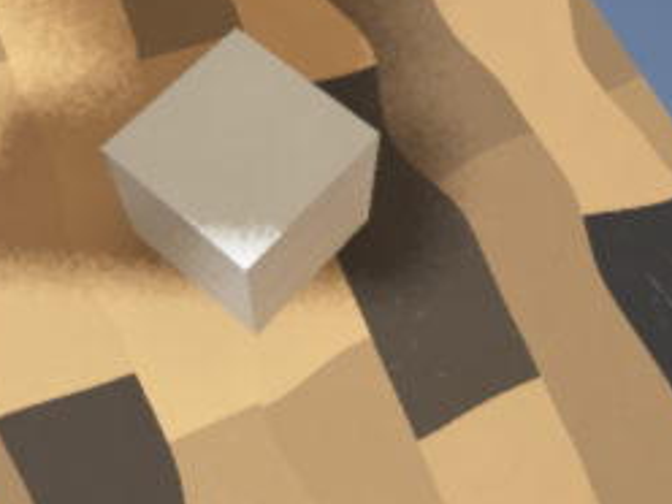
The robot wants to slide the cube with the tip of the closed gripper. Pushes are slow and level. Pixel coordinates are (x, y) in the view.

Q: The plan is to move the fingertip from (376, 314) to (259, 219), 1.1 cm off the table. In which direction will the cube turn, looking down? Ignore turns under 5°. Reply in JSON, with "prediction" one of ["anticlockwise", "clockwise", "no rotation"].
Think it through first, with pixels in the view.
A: In the view, it goes mostly left.
The center of mass is at (246, 187). Projected to the push's height, it's at (249, 211).
The push's line passes through the center of mass.
Pushing left, through the center of mass, slides it with almost no turn.
Answer: {"prediction": "no rotation"}
